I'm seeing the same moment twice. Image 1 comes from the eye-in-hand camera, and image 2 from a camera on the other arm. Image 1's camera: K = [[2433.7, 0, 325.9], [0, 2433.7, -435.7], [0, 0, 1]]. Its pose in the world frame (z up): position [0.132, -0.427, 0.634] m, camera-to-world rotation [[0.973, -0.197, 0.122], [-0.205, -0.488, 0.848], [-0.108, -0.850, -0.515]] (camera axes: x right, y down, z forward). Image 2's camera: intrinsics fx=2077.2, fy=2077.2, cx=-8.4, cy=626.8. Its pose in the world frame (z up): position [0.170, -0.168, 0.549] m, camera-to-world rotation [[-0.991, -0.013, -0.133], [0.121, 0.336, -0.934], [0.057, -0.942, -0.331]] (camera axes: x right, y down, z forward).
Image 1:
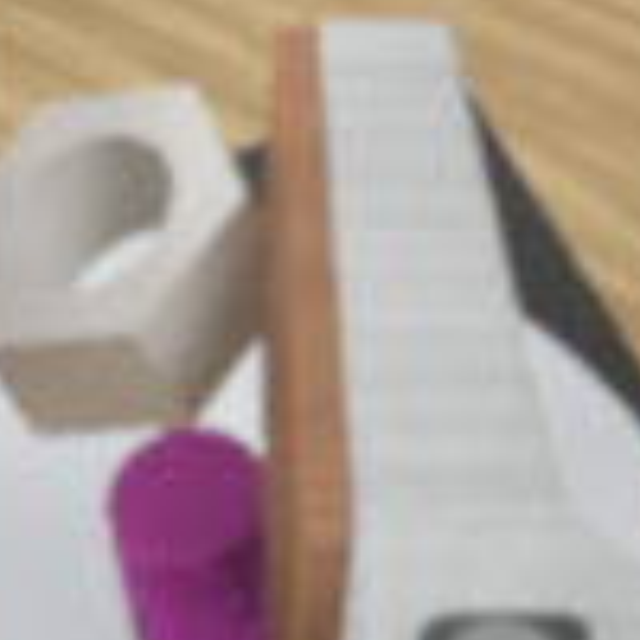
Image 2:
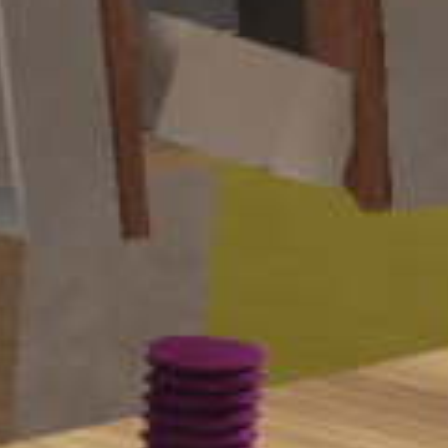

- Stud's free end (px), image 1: [185, 488]
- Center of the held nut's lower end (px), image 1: [146, 307]
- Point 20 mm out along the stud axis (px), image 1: [135, 248]
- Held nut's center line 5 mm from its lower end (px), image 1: [111, 251]
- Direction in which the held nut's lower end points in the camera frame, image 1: [0.34, 0.77, 0.54]
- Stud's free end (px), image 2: [206, 347]
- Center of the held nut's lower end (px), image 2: [225, 153]
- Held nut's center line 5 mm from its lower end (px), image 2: [246, 91]
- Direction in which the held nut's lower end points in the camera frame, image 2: [-0.29, 0.92, 0.27]
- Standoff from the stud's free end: 15 mm
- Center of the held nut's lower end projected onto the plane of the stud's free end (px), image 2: [207, 347]
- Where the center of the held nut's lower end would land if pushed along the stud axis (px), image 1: [184, 489]
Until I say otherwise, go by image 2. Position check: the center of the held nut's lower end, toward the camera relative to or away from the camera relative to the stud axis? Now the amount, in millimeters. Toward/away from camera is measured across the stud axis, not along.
0 mm
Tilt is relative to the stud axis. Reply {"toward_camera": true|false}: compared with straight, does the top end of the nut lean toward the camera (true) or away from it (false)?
{"toward_camera": false}
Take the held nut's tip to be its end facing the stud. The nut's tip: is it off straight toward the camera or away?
Toward, by 4°.
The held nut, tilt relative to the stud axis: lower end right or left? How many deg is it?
13 degrees left
